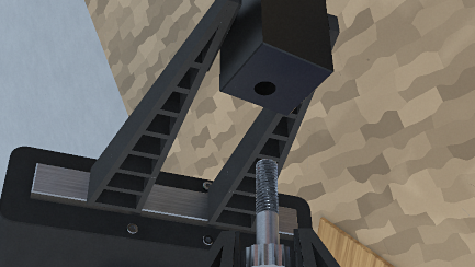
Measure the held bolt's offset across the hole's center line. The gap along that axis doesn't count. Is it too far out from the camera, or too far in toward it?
Too far in toward the camera, 2.8 mm.
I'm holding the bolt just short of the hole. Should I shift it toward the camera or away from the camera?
I should shift it away from the camera.
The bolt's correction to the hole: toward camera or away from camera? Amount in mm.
Away from camera, 2.8 mm.
